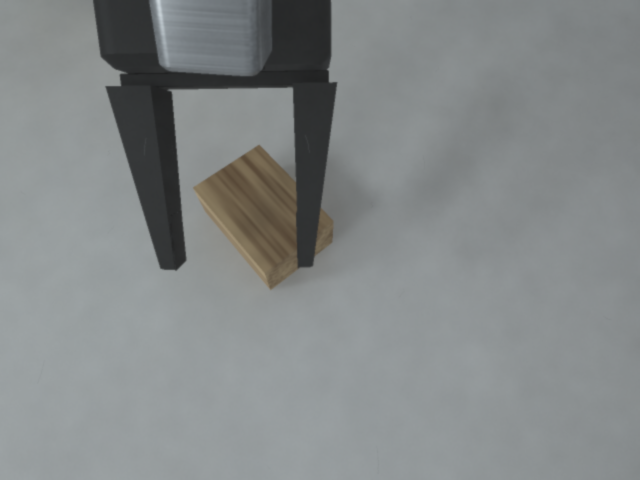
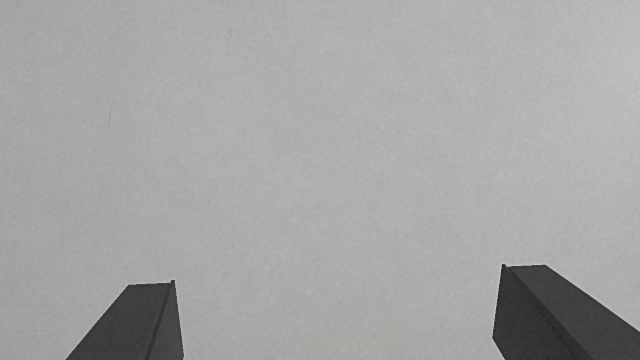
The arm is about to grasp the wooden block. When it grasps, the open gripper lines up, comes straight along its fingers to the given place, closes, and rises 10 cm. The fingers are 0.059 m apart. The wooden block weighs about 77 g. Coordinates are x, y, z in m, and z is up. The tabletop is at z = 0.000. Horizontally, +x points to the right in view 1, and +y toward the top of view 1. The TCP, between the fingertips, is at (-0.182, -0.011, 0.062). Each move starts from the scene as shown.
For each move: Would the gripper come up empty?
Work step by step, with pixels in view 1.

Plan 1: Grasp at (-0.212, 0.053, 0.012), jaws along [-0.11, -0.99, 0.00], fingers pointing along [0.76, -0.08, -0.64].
Open fingertips: (207, 244) and (225, 169)
Their height above the table: 0.012 m
Way in: clear.
The fingers overlap it by 0.021 m from their tips.
They meet a corner or a slope.
That's too steep for friction to hold.
Answer: Yes

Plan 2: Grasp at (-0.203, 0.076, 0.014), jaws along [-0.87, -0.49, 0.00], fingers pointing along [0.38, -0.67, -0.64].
Open fingertips: (192, 193) and (269, 158)
Their height above the table: 0.014 m
Way in: clear.
The fingers overlap it by 0.008 m from their tips.
They meet a corner or a slope.
That's too steep for friction to hold.
Answer: Yes
